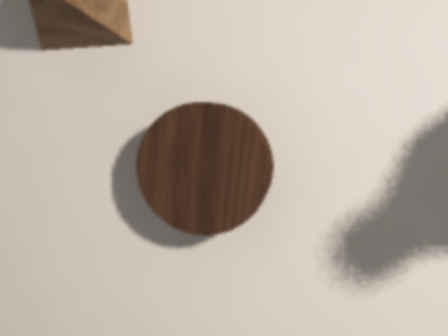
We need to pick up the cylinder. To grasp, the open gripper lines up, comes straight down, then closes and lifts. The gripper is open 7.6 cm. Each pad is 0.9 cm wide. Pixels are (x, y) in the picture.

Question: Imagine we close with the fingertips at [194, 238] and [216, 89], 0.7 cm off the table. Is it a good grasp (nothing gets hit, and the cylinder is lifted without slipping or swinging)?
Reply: Yes
